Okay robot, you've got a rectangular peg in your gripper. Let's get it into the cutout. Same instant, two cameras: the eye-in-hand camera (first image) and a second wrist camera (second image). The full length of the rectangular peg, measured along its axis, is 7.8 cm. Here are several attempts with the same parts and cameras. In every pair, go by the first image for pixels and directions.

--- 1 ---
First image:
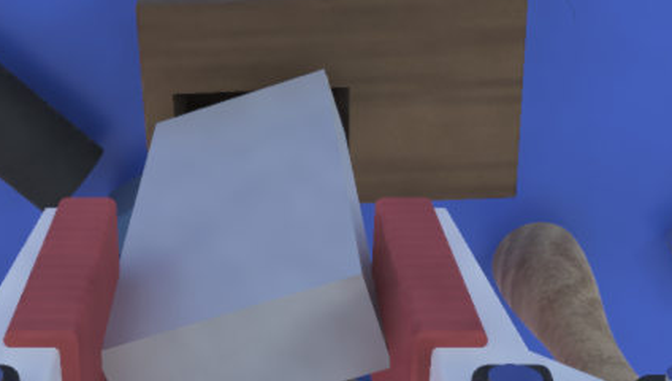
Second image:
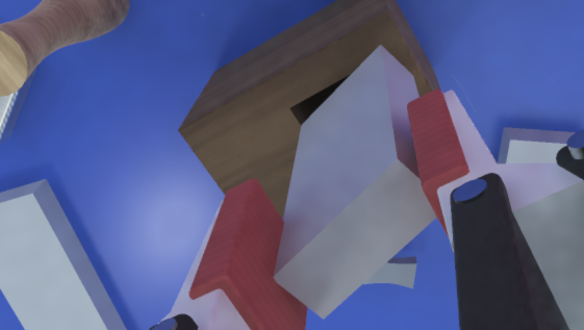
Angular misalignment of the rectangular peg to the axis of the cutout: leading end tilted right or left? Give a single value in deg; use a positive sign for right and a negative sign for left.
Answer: 1
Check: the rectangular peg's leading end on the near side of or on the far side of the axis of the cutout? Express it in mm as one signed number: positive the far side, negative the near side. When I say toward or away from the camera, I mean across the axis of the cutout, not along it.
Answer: 0

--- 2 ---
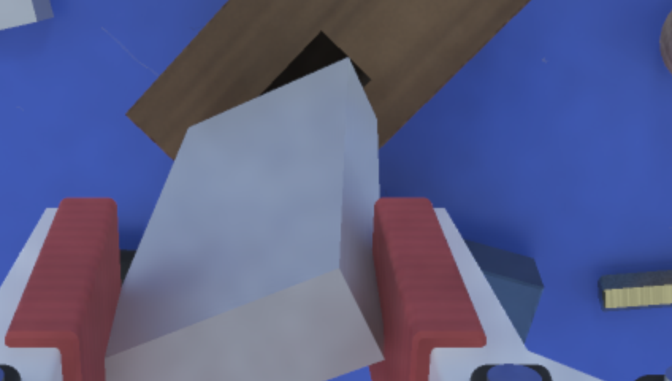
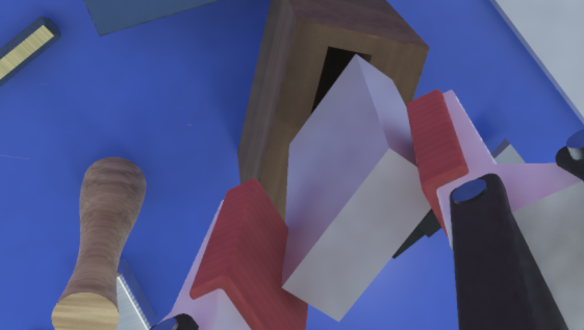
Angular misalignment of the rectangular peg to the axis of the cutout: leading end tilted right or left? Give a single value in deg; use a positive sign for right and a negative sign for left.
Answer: -3
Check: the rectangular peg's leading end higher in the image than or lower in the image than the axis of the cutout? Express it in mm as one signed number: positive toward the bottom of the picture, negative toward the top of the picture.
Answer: 0
